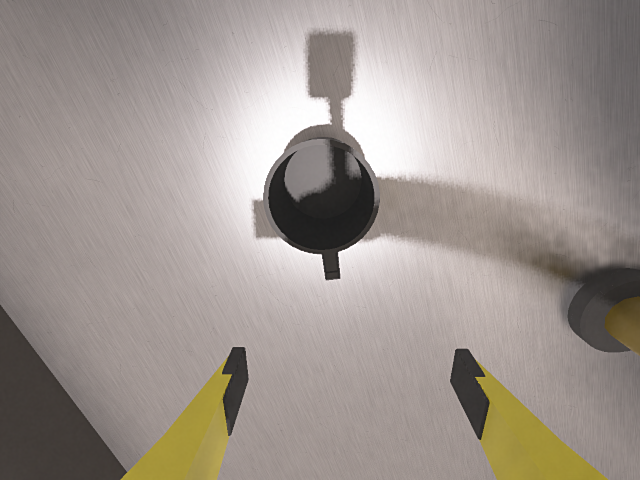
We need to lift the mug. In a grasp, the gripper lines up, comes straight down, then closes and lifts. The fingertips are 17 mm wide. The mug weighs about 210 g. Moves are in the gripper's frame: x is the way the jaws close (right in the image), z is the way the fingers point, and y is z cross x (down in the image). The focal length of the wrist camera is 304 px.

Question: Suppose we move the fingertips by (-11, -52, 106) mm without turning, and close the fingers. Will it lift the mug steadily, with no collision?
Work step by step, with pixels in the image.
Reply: Open fingertips: (261, 203) and (390, 203)
Their height above the table: 66 mm
Way in: clear.
The fingers overlap it by 21 mm from their tips.
Width at the pads: 77 mm
Once gripped, the pads press on it head-on.
Weight: about 210 g
Center of mass: (323, 194), 2 mm horizontally from the middle of where it's gripped
The pads can hold that.
Answer: Yes

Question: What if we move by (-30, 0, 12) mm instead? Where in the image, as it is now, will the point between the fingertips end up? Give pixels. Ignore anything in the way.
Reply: (288, 346)

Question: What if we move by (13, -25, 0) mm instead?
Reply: (379, 319)
